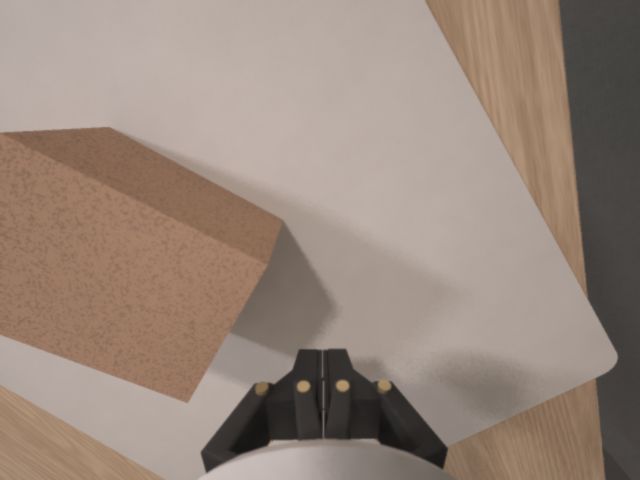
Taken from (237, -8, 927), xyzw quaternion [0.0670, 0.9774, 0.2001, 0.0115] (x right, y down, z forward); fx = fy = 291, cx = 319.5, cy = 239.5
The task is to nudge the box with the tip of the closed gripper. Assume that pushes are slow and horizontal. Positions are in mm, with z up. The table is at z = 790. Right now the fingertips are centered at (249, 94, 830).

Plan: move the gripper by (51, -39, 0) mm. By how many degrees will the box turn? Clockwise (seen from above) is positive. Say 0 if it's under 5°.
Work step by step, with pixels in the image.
The push goes from (322, 367) to (184, 308).
In the image, it goes mostly left.
The center of mass is at (148, 264). Projected to the push's height, it's at (126, 284).
The push's line passes through the center of mass.
Pushing left, through the center of mass, slides it with almost no turn.
Answer: 0

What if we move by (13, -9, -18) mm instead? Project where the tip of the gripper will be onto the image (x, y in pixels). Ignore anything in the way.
(294, 327)

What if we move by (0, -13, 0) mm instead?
(318, 344)
